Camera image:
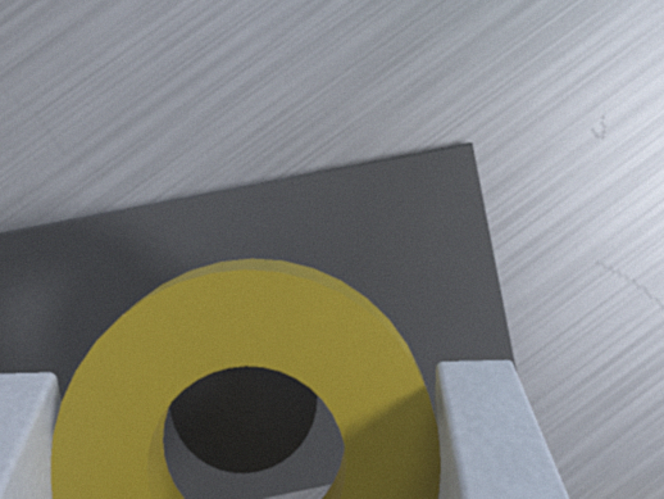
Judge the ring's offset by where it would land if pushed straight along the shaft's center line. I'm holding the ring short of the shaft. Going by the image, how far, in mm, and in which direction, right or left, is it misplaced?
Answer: 2.7 mm, right
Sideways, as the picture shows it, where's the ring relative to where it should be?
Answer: Too far right
